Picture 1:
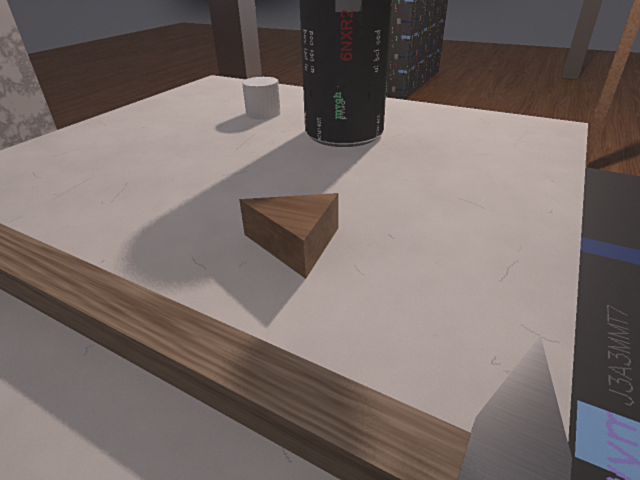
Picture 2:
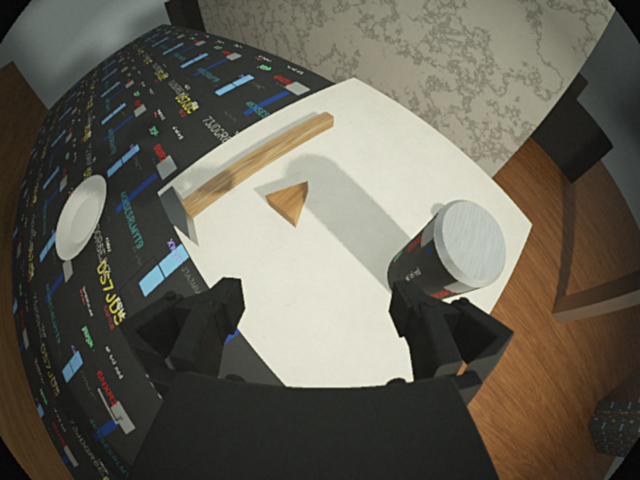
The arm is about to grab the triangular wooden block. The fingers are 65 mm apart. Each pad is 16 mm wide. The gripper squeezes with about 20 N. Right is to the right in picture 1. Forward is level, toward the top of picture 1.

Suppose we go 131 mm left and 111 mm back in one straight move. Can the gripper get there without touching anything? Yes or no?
Yes
